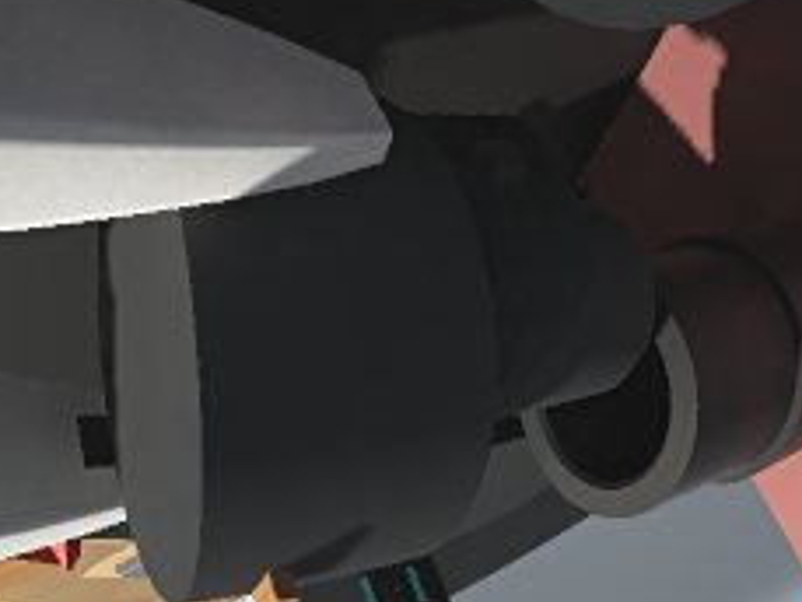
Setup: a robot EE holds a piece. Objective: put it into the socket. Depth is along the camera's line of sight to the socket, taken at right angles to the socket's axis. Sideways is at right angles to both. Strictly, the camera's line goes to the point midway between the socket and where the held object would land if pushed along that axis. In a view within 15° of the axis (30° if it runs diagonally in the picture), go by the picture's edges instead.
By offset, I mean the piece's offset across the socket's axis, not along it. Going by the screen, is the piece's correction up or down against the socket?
The correction is down on the screen.
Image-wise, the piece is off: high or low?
High
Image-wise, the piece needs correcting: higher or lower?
Lower
